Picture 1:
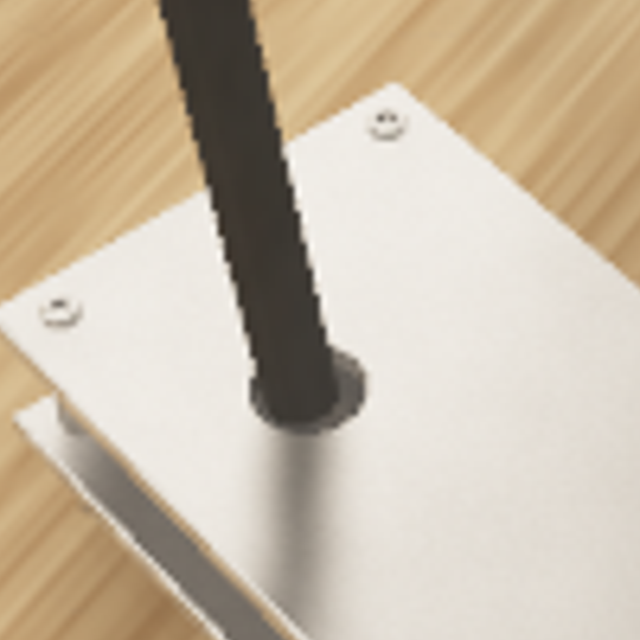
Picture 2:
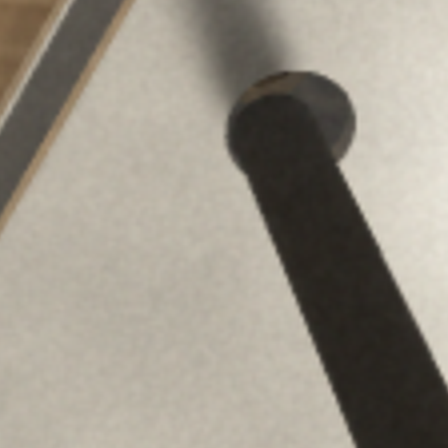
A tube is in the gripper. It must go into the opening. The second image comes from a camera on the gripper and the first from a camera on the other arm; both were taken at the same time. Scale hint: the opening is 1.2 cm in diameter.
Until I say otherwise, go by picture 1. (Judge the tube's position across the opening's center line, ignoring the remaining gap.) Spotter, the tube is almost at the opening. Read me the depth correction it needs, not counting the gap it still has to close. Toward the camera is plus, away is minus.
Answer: -1 mm
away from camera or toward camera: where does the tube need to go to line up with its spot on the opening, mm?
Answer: away from camera, 1 mm
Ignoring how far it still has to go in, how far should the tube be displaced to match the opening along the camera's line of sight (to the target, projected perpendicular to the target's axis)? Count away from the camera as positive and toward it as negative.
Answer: +1 mm
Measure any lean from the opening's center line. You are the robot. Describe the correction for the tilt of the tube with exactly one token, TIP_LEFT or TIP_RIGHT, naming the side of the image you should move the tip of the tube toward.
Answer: TIP_LEFT
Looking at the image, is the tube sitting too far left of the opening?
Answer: Yes
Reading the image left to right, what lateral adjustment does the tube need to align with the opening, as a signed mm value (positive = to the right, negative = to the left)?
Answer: +1 mm
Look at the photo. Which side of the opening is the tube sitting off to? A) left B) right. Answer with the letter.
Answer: A
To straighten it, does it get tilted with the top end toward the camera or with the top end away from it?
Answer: Top toward
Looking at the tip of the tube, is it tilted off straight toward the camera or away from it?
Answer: Toward
